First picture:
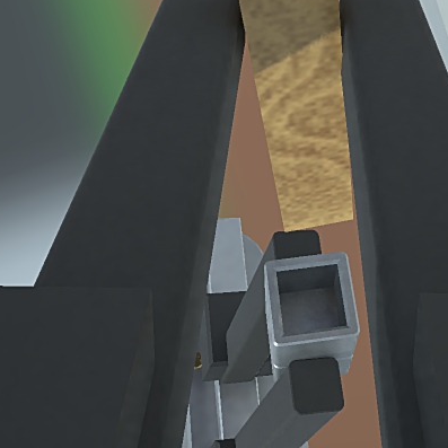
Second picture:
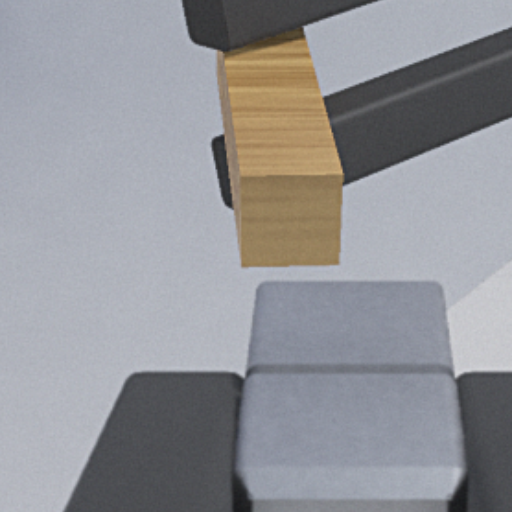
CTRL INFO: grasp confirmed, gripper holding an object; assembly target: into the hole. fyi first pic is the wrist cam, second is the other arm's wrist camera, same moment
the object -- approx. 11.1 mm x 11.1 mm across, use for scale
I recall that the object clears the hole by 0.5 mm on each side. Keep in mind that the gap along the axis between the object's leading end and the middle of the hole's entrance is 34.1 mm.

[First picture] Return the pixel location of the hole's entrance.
x=311, y=297
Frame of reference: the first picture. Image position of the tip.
x=313, y=195
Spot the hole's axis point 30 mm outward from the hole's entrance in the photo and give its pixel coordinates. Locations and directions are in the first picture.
x=316, y=242
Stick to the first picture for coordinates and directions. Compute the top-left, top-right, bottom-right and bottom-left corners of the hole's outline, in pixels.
x=276, y=270, x=337, y=262, x=347, y=324, x=283, y=333
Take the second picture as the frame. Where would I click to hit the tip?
x=291, y=221
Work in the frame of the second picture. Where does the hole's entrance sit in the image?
x=349, y=362
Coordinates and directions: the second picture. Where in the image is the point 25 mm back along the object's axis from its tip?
x=273, y=130
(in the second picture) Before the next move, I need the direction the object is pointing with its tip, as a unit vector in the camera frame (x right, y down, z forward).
[0.12, 0.58, -0.80]
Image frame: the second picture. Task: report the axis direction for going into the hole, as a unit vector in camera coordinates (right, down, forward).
[0.00, 0.52, -0.85]
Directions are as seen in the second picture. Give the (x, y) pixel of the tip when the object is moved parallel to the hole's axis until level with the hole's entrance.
x=278, y=364
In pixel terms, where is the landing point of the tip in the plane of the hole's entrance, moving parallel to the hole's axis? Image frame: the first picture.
x=307, y=264
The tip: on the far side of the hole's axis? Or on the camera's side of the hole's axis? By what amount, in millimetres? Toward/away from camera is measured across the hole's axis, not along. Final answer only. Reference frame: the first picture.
6 mm to the far side
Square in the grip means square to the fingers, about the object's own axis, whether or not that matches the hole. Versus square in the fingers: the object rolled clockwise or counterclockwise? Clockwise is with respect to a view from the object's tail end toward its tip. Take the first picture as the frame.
Counterclockwise
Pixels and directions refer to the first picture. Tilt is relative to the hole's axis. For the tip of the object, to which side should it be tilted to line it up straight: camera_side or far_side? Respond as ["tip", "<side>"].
["tip", "far_side"]
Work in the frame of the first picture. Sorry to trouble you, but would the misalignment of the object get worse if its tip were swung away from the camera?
No
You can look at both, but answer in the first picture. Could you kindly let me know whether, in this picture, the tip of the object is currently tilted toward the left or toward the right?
The tip is tilted toward the right.
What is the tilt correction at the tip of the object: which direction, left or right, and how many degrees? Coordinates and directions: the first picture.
Left, 6°
